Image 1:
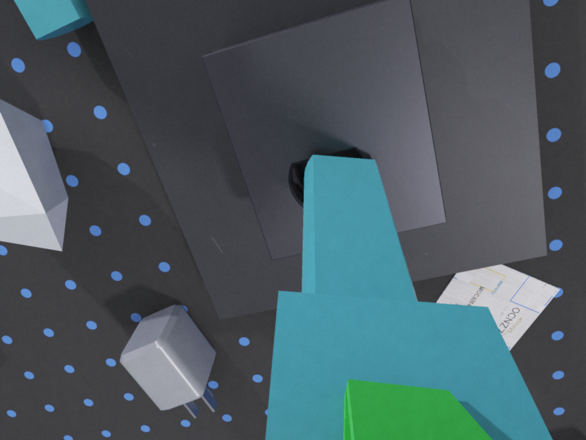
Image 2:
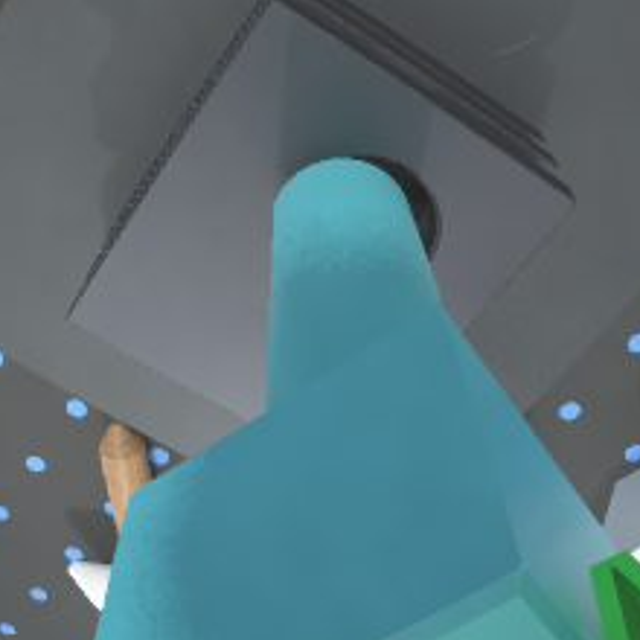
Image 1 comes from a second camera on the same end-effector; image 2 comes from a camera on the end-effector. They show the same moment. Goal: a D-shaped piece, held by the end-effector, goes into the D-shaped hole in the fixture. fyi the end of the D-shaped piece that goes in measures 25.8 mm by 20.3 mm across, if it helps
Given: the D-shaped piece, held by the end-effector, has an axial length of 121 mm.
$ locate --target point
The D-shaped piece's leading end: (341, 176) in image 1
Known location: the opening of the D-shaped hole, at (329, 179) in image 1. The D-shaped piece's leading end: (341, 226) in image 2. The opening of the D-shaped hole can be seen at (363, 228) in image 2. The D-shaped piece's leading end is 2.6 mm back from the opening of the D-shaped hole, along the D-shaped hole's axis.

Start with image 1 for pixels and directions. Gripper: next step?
Tilt the D-shaped piece's tail end 6° toward the viewer, pivoting on its tip. Twist it 20° anticlockwise, as seen from its tail end. Move the D-shaped piece 4.1 mm to the left and 1.7 mm away from the viewer. Then push it straight in.
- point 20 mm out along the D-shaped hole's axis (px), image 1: (329, 200)
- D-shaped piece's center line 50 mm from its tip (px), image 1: (352, 261)
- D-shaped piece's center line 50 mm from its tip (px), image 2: (359, 359)
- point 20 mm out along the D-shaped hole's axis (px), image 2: (364, 282)
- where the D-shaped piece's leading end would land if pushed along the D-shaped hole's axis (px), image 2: (341, 220)
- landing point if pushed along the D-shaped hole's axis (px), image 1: (341, 174)
